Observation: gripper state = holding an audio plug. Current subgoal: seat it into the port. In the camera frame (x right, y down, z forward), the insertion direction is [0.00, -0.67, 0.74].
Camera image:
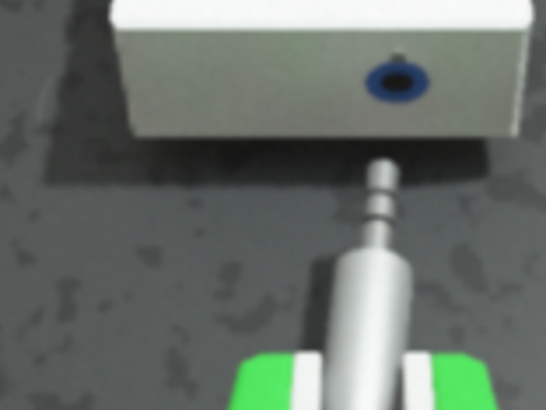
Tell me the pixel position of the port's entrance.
[397, 82]
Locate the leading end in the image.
[383, 167]
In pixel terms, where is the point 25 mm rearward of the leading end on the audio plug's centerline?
[364, 366]
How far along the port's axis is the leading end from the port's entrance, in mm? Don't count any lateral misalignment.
10.9 mm
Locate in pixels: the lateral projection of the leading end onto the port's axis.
[399, 156]
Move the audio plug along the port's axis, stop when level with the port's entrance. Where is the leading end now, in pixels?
[382, 92]
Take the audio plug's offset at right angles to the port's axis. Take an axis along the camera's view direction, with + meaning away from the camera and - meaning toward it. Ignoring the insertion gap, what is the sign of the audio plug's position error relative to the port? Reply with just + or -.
+
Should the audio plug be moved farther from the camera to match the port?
No
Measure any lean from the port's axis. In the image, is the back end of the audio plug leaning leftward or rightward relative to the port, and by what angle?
Leftward, 5°
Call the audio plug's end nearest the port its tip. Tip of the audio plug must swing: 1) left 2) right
1
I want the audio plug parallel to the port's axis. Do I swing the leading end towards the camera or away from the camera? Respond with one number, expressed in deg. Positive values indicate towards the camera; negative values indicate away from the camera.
+1
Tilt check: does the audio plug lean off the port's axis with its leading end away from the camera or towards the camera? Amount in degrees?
Away, 1°
